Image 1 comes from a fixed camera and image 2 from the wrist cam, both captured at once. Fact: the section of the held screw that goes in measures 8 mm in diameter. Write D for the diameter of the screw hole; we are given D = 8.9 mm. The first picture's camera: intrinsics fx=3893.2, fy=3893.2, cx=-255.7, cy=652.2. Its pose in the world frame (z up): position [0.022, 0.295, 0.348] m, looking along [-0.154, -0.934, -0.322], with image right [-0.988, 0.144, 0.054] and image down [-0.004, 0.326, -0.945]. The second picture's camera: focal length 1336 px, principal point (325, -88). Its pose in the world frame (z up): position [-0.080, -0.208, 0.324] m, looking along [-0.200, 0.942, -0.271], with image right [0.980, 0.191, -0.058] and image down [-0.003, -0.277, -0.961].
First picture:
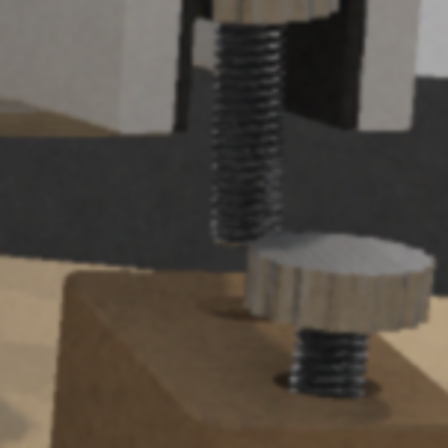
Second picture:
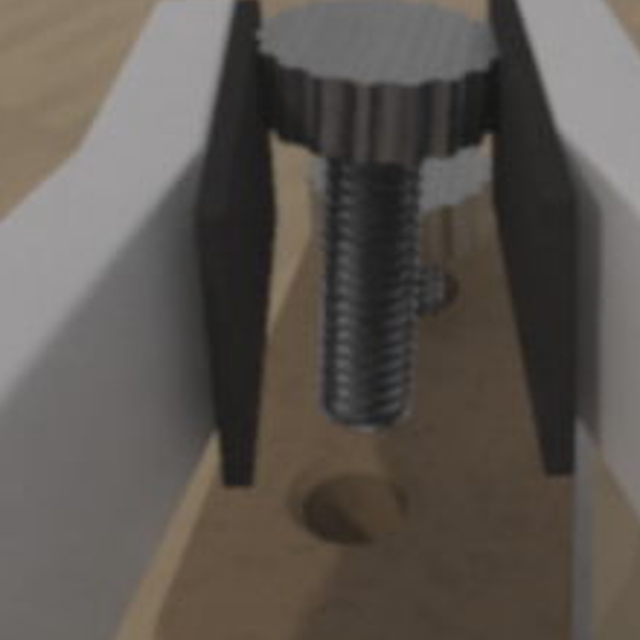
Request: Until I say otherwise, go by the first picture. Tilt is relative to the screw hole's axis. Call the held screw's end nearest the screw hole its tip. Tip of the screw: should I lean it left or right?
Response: Left.
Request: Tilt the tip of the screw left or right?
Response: Left
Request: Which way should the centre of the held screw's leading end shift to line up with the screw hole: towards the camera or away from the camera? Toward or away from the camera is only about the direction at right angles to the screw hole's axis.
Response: away
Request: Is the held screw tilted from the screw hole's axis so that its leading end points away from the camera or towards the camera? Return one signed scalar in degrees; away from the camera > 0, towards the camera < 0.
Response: 3
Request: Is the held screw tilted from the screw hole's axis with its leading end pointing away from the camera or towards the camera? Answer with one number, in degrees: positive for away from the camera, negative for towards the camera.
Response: 3
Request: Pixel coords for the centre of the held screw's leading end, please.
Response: (245, 238)
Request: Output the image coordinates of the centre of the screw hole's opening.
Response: (246, 309)
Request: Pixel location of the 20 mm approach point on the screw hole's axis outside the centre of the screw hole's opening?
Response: (263, 132)
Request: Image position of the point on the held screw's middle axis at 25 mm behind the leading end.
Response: (250, 15)
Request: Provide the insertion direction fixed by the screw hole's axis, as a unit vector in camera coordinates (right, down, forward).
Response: [-0.05, 0.95, 0.32]
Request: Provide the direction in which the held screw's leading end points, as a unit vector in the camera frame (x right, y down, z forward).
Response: [0.02, 0.93, 0.36]
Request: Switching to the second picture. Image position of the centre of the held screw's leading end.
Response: (363, 405)
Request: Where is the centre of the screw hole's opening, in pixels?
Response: (354, 495)
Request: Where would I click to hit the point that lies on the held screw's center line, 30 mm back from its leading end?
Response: (378, 62)
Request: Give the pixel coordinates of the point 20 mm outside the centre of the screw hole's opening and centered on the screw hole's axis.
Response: (341, 282)
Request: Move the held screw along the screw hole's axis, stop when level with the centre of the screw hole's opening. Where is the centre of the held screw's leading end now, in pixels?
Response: (368, 490)
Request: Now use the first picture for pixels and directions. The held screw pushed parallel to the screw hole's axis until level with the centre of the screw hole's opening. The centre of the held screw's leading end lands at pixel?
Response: (238, 310)
